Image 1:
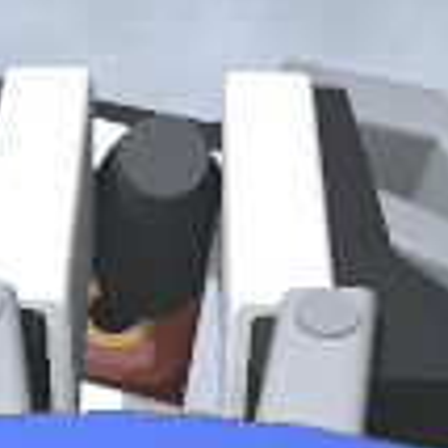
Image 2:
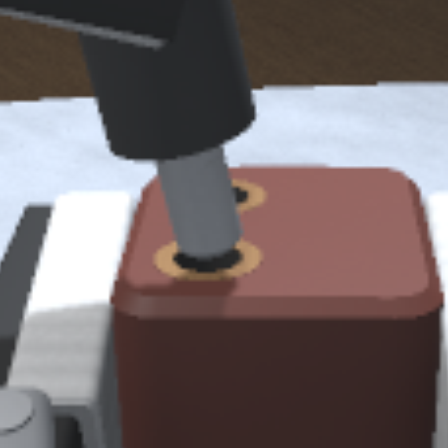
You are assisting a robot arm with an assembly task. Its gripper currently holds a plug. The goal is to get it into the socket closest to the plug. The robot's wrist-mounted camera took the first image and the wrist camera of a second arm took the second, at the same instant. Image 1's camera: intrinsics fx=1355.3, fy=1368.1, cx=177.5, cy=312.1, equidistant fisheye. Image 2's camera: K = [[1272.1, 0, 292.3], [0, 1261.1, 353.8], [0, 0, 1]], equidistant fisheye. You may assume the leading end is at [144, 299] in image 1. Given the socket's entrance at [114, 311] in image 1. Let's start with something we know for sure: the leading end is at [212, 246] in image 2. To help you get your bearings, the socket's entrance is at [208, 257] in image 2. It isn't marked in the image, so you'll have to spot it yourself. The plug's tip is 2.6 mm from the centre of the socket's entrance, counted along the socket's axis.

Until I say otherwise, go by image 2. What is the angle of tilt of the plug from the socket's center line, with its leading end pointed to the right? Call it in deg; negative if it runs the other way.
11
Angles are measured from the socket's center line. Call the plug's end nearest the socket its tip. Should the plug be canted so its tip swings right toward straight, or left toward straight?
Left
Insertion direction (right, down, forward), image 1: [-0.01, 0.49, 0.87]
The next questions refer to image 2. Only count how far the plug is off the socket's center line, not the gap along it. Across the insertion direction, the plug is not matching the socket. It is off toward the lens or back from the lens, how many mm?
Toward the lens, 3 mm.
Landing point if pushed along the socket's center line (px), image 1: [144, 311]
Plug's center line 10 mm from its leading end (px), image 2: [184, 138]
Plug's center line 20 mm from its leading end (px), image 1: [153, 234]
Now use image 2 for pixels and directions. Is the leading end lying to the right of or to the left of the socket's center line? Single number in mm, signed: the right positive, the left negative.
0
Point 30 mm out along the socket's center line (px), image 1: [105, 155]
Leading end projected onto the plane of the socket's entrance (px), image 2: [212, 274]
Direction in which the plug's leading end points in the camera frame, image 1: [-0.07, 0.31, 0.95]
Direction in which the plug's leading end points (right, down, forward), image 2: [0.18, 0.81, 0.55]
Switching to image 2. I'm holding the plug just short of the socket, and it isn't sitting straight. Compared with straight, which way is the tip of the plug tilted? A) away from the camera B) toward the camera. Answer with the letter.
A
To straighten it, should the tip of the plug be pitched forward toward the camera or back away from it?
The tip should be pitched forward toward the camera.
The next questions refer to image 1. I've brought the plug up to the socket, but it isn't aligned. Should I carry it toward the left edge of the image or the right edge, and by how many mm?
The left edge, 3 mm
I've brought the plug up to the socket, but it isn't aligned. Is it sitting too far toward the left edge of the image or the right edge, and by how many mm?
The right edge, 3 mm
